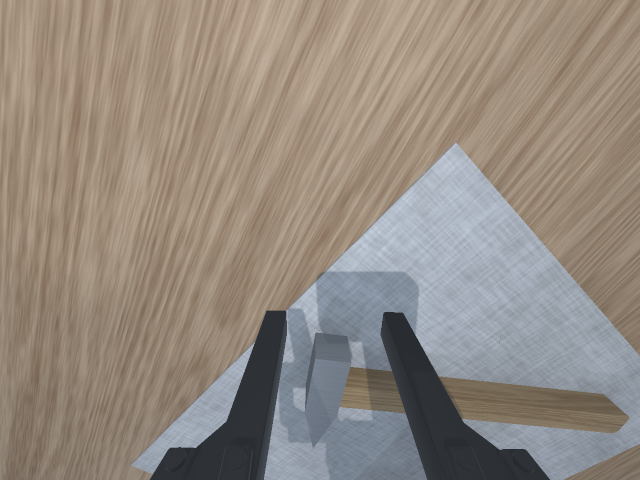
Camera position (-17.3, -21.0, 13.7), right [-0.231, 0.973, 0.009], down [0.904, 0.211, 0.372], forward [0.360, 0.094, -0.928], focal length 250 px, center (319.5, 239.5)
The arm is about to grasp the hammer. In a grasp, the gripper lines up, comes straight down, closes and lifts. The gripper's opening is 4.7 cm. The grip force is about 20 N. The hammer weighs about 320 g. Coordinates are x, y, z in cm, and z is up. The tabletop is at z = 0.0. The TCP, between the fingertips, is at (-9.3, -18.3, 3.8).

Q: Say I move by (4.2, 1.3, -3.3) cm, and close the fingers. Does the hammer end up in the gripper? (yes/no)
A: yes

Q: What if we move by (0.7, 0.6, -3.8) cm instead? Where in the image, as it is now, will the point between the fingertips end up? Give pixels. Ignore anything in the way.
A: (337, 293)

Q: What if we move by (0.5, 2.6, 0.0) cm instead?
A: (382, 339)

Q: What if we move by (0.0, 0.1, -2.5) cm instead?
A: (333, 294)

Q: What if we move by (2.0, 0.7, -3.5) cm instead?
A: (333, 313)
